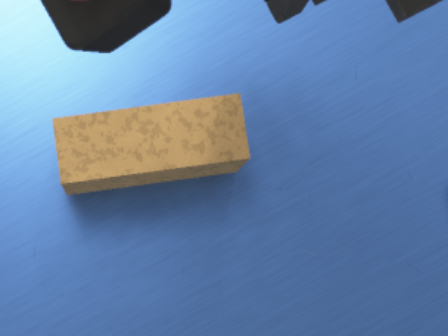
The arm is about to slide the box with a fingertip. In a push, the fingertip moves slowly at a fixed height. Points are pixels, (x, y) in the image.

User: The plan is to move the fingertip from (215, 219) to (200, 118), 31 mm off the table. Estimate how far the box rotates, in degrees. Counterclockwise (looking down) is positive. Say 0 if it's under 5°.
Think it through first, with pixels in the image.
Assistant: In the image, it goes mostly up.
The center of mass is at (149, 146).
The push's line passes right of the center of mass.
Pushing up, right of the center of mass, turns it counterclockwise.
Answer: 39
